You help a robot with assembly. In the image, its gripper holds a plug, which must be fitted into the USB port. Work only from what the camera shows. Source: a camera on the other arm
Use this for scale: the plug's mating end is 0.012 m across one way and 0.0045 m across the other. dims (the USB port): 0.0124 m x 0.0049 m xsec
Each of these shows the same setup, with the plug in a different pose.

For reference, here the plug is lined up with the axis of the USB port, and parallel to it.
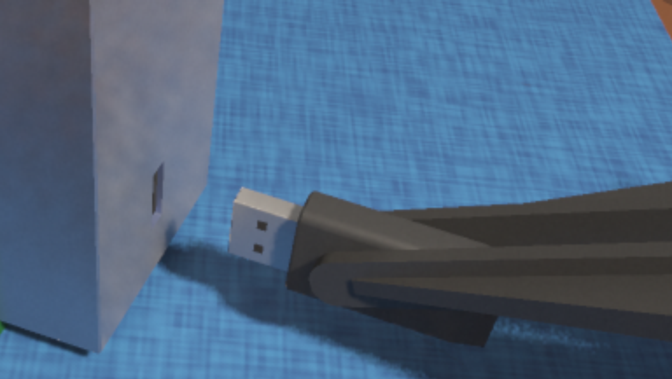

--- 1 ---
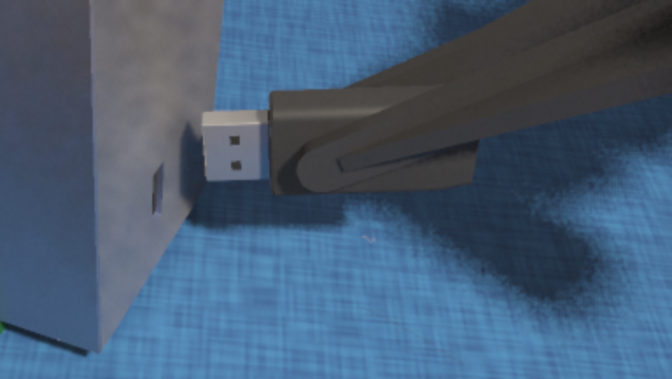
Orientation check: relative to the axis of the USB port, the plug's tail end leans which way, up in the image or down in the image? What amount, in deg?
Up, 19°

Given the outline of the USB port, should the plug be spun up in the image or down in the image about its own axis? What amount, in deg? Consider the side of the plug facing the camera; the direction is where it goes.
0°

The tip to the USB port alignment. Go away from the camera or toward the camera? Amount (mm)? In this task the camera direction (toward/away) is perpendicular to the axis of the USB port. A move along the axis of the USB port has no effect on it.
Toward, 4.7 mm

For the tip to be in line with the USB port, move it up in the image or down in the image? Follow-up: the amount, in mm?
Down, 10.8 mm

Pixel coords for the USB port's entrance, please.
(157, 195)

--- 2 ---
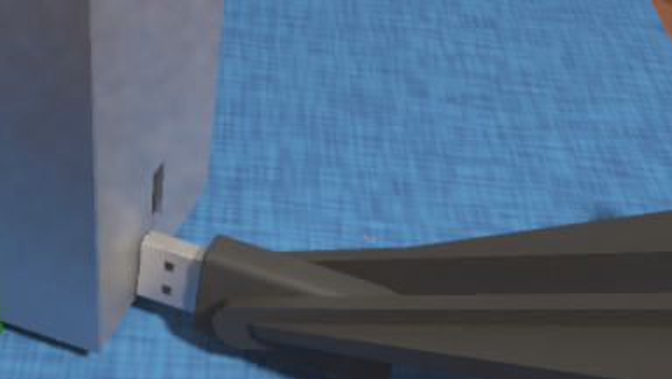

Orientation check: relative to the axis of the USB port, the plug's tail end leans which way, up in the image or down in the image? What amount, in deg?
0°

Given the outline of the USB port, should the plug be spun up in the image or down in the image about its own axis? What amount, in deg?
Down, 7°

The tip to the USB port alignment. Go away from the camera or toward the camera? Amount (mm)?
Toward, 1.1 mm

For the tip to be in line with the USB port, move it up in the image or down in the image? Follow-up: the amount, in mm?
Up, 12.3 mm

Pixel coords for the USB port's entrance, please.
(157, 195)

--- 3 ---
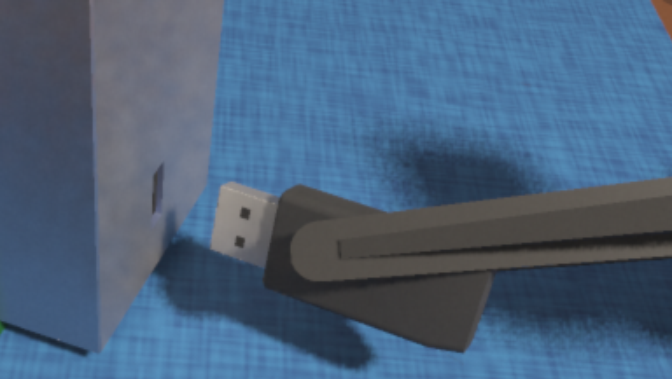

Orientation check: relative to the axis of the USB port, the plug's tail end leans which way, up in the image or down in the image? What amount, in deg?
Down, 1°

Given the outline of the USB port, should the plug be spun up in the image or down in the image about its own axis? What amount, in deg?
Down, 21°

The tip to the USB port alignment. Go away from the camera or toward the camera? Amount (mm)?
0.0 mm

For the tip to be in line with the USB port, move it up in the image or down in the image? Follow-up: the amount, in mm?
Down, 0.1 mm

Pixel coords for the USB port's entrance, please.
(157, 195)

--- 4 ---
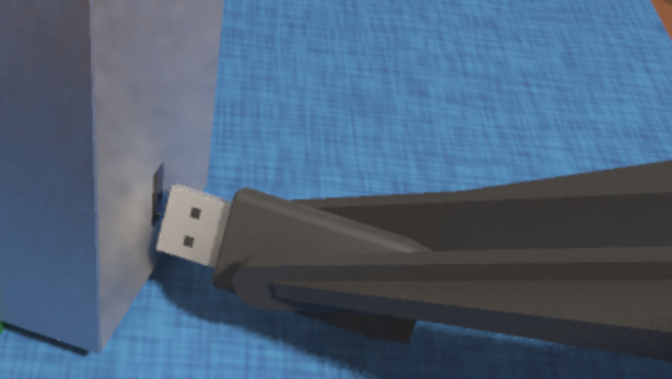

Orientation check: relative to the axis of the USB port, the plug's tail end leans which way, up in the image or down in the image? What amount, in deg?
0°

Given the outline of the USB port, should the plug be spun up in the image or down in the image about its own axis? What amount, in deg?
Down, 30°

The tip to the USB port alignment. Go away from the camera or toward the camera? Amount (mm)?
Toward, 2.4 mm

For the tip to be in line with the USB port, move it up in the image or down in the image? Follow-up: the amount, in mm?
Up, 3.1 mm

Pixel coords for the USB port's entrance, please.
(157, 195)

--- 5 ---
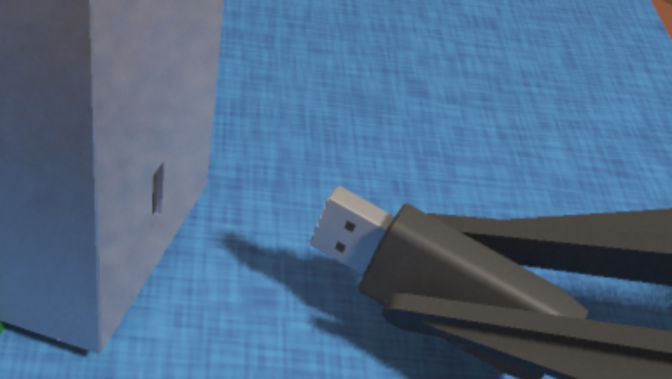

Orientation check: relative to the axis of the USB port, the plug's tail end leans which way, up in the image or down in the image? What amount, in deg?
Down, 11°

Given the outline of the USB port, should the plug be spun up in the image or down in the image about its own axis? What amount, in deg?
0°

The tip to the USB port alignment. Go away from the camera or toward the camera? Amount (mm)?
Toward, 6.4 mm

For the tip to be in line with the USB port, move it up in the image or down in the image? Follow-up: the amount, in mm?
Down, 5.6 mm

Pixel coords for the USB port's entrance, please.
(157, 195)

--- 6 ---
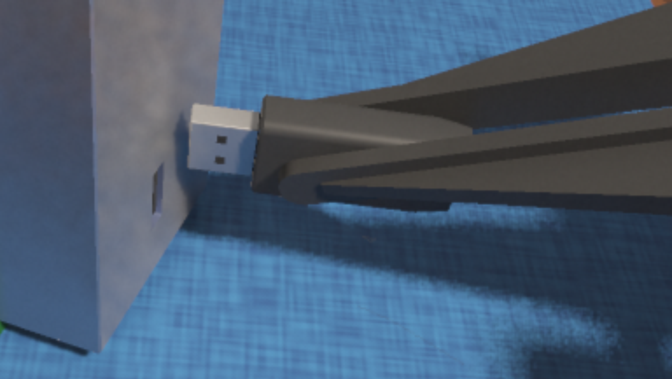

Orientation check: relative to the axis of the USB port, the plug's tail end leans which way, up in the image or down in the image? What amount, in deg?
Up, 10°

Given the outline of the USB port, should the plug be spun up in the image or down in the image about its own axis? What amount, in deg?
Up, 13°

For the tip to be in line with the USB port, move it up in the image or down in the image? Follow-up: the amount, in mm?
Down, 11.6 mm

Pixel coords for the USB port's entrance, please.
(157, 195)

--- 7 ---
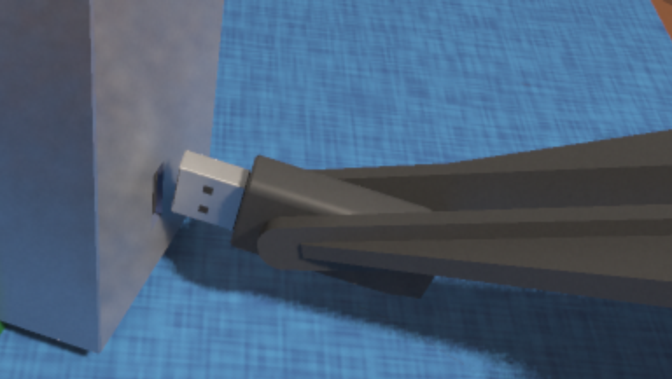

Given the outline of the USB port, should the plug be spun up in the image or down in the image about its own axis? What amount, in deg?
Up, 10°

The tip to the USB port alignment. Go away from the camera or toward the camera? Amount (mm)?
Away, 0.7 mm

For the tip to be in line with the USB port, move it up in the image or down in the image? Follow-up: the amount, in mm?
Down, 3.6 mm

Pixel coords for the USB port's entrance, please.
(157, 195)
